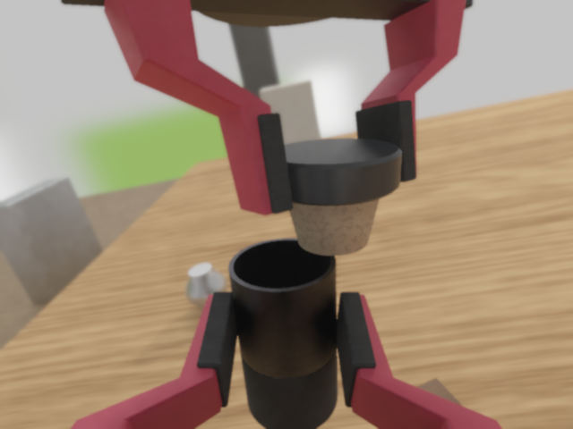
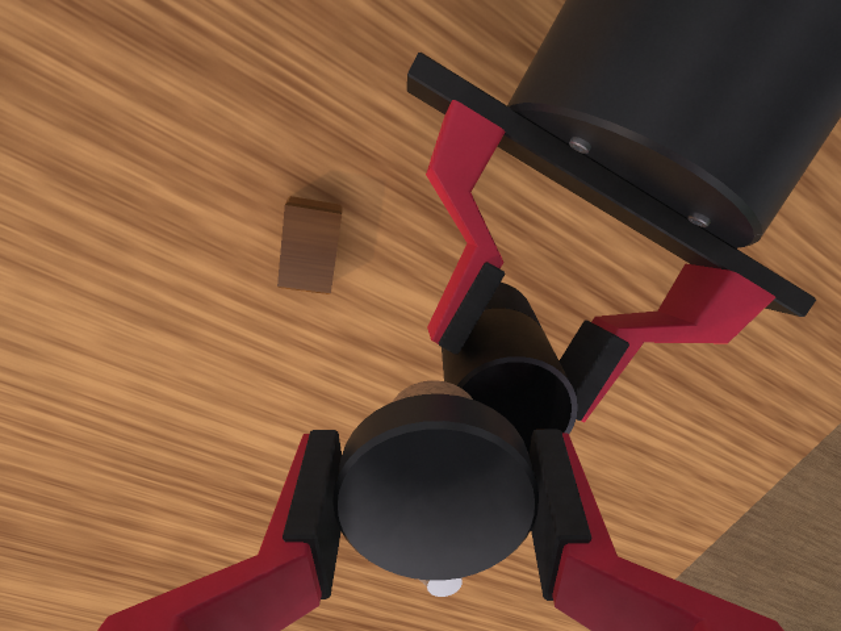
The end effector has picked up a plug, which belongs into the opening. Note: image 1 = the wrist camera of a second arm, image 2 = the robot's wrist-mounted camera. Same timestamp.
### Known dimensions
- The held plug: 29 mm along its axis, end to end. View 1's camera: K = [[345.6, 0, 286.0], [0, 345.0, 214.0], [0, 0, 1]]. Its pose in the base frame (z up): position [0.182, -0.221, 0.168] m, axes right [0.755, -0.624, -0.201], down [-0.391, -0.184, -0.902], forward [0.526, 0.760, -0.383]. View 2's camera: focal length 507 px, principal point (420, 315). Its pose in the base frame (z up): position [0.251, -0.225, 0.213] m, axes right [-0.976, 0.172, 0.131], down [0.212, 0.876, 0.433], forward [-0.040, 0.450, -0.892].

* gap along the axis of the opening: 1 mm
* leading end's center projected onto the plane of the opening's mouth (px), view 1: (332, 242)
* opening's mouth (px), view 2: (511, 414)
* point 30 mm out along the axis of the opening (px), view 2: (537, 506)
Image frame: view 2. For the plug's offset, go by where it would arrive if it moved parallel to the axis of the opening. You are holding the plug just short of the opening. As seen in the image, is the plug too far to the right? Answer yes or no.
No
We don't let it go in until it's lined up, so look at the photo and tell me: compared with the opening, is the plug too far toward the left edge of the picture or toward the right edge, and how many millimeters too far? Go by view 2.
Toward the left edge, 19 mm
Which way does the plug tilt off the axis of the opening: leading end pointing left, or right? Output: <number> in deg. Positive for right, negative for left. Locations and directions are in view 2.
0
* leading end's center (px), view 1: (332, 239)
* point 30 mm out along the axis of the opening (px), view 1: (274, 161)
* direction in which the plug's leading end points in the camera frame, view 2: [0.00, -0.40, 0.92]
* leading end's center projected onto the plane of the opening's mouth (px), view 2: (433, 417)
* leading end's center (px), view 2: (433, 420)
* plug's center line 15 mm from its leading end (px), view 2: (434, 461)
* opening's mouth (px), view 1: (282, 261)
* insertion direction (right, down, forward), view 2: [0.00, -0.40, 0.92]
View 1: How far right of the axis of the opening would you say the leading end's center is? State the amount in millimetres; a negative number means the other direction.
16
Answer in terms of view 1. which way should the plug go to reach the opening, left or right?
left
